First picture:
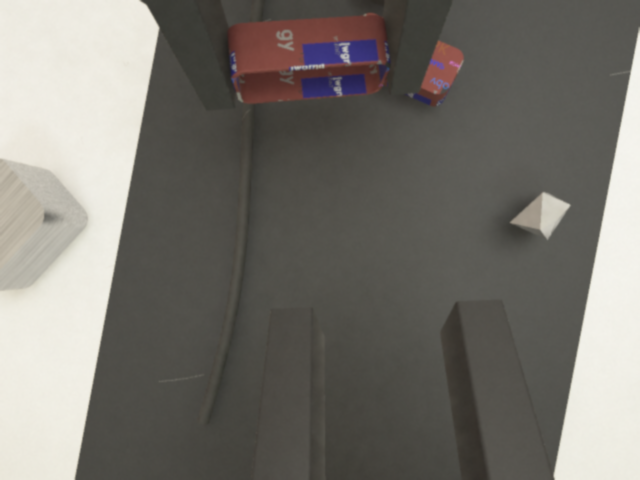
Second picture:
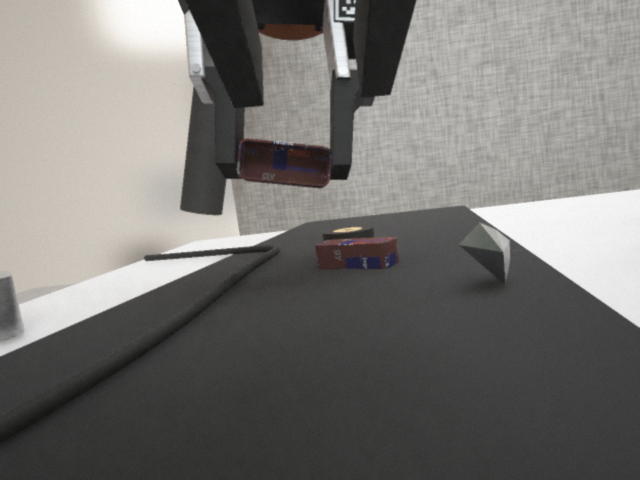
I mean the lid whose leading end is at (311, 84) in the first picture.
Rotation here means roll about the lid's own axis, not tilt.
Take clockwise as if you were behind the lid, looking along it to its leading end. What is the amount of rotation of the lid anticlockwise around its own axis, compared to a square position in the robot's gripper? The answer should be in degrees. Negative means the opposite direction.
5
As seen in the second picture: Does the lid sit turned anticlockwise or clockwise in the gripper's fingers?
clockwise
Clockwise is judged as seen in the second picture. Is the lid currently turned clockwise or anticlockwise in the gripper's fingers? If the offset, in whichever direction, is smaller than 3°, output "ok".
clockwise
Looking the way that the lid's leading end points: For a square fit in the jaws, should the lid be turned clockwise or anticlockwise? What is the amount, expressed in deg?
clockwise, 5°
